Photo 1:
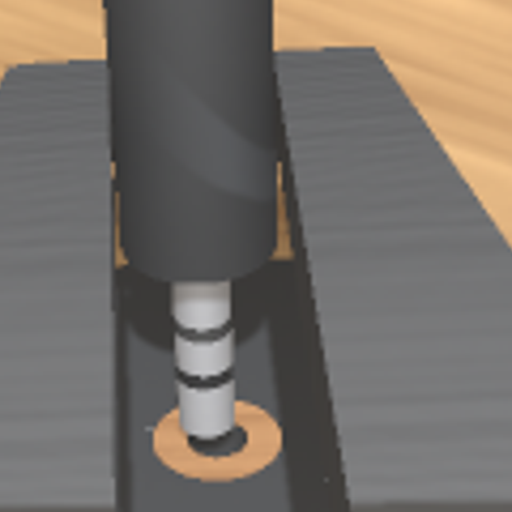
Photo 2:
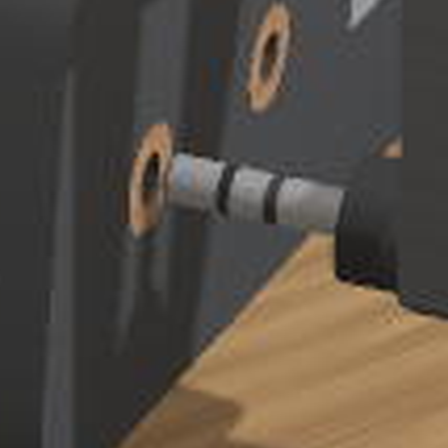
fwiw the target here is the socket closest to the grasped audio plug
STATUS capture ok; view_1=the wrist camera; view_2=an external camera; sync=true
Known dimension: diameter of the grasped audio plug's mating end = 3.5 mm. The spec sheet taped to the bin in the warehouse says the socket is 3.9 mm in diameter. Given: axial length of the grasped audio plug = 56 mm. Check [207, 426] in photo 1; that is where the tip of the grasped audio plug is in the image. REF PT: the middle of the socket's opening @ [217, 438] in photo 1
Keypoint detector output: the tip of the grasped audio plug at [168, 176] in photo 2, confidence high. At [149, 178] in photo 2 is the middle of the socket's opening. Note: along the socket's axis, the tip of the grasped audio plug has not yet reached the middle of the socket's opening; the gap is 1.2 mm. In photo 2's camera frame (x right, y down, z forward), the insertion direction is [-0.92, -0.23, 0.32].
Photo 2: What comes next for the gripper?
It's lined up and straight, so push it straight in.
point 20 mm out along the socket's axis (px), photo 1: [208, 168]
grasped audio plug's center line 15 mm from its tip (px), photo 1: [198, 226]
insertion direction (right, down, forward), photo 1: [0.06, 0.86, 0.51]
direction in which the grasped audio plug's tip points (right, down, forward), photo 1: [0.07, 0.86, 0.51]
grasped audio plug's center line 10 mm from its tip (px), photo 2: [301, 205]
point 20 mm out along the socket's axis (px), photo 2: [417, 237]
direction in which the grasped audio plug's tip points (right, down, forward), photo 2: [-0.92, -0.22, 0.31]
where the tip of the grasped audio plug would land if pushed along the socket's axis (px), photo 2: [152, 173]
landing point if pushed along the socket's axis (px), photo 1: [208, 441]

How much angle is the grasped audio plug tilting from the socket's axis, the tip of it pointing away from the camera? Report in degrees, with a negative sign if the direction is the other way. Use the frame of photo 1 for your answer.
0

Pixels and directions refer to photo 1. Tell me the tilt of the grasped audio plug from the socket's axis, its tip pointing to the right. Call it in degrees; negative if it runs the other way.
1
